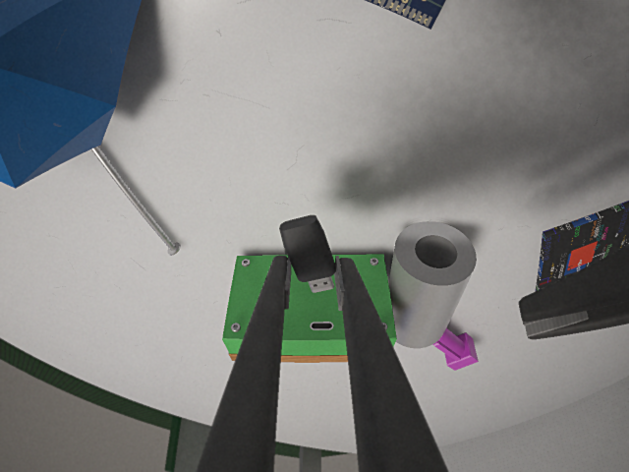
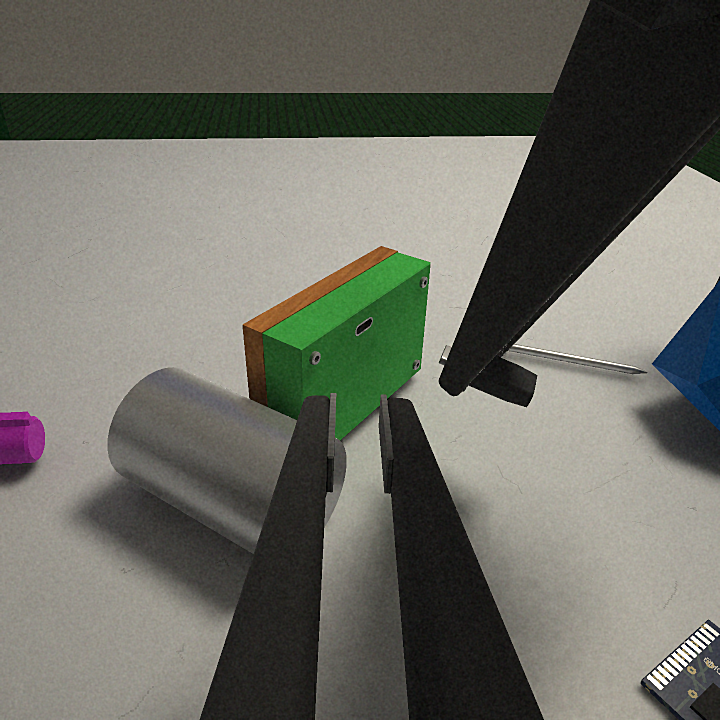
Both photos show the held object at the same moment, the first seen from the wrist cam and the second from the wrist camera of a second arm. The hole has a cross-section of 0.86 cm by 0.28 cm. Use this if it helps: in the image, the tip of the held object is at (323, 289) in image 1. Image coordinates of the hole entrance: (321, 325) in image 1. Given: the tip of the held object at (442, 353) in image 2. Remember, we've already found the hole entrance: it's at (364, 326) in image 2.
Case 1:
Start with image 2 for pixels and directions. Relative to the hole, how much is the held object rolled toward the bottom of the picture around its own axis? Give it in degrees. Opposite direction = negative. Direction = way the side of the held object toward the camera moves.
0
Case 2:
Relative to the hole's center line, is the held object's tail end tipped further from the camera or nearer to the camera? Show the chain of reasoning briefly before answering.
If it were straight, the held object would be seen about 69° from end-on
It's seen about 90° from end-on
Its tail end leans 90 - 69 = 21° further from the camera, so its tip points nearer to the camera
So: further
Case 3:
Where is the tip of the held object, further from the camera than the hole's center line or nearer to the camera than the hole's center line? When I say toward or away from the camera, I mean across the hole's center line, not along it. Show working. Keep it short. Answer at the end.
Image 2: tip at (442, 353), hole at (364, 326)
Image 1: tip at (323, 289), hole at (321, 325)
Let g be the gap along the axis, d the offset away from image 2's camera, and s the offset downward in image 2
s ≈ -0.6 mm
In image 2 it looks 24.4 mm out along the axis: 0.88 g + 0.48 d = 24.4
In image 1 it looks 0.5 mm across the axis (right is positive): -0.82 d + 0.57 s = 0.5
Solving: g = 28.3 mm, d = -1.0 mm
So: nearer
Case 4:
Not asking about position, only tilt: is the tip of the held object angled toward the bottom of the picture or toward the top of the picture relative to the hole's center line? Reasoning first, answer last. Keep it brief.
Tip at (442, 353)
20 mm back along its center line: (506, 380)
If it were straight, that would be at (505, 377)
The difference has a component of 2.3 px toward the bottom of the picture
At about 3.51 px/mm, that's 2.3 / 3.51 = 0.7 mm
Its tail end leans asin(0.7 / 20) = 2° that way, so its tip points toward the top of the picture
So: up
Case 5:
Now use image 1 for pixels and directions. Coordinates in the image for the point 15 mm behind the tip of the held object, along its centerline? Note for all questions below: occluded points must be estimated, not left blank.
(310, 255)
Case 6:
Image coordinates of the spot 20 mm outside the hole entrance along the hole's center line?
(321, 299)
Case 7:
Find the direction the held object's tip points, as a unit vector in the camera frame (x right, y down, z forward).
[0.29, 0.81, 0.50]
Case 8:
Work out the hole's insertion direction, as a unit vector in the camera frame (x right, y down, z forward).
[0.02, 0.69, 0.72]
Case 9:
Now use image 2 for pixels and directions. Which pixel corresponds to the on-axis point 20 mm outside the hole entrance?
(418, 346)
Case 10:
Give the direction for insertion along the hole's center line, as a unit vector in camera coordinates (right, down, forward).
[-0.82, -0.34, 0.47]
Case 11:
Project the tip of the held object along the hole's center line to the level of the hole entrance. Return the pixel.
(363, 324)
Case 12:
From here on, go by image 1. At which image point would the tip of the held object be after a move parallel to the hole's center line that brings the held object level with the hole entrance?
(322, 328)
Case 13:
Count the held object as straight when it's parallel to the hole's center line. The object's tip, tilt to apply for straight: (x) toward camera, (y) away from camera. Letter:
y
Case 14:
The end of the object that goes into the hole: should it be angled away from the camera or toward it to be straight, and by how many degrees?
Away from the camera, 14°
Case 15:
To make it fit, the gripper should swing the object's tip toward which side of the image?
Left
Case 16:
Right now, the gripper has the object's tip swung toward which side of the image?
Right
